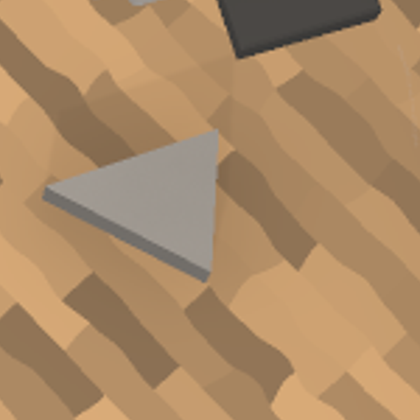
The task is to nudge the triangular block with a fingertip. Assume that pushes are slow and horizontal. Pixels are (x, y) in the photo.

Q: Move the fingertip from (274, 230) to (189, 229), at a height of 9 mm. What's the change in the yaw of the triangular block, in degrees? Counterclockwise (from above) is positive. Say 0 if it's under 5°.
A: -17
